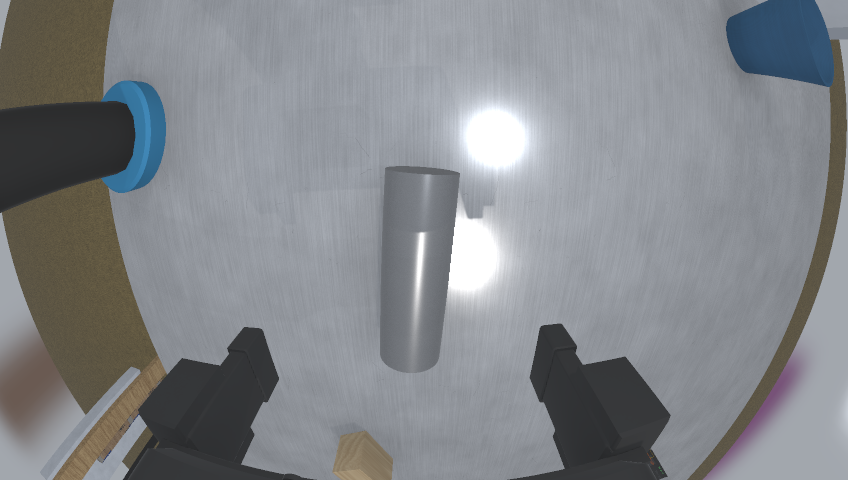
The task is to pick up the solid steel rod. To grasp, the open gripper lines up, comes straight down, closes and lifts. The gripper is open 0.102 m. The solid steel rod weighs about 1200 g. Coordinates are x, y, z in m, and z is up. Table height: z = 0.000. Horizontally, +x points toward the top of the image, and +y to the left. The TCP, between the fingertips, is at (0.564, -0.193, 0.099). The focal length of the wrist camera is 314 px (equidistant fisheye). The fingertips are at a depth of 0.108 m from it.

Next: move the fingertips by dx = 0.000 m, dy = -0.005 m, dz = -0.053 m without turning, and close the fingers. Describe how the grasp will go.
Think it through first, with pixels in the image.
Open fingertips: (318, 295) and (511, 291)
Their height above the table: 0.046 m
Way in: clear.
Between the pads: nothing. They close 0.006 m short of it.
Answer: The fingers miss it, and close on air.
